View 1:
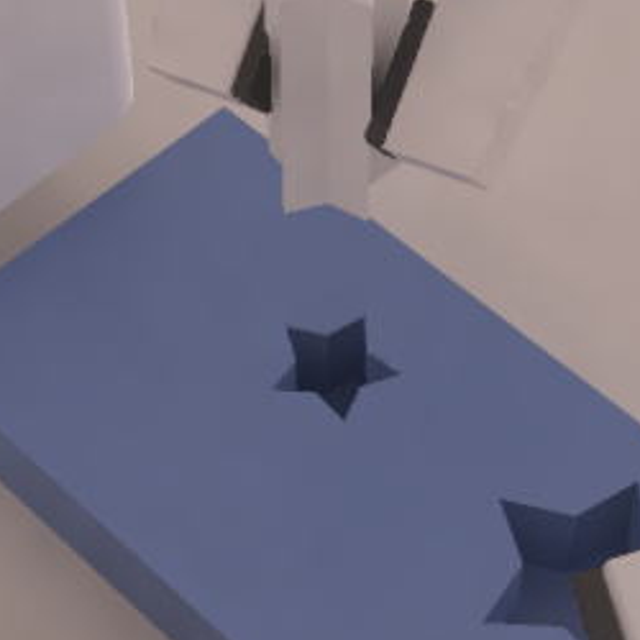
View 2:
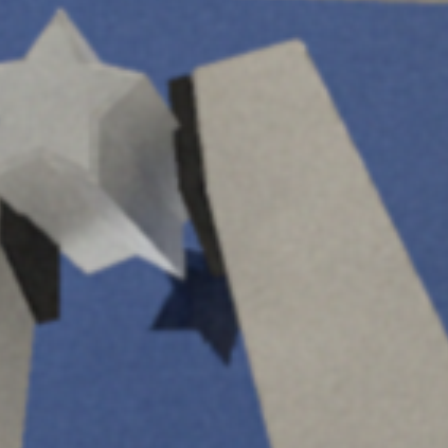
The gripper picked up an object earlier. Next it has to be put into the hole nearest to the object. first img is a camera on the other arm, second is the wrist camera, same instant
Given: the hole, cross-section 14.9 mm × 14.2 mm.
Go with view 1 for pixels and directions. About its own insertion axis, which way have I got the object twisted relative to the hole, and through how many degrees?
Counterclockwise, through 20 degrees.
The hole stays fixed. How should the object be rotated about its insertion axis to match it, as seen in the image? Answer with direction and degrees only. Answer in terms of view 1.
clockwise 20 degrees
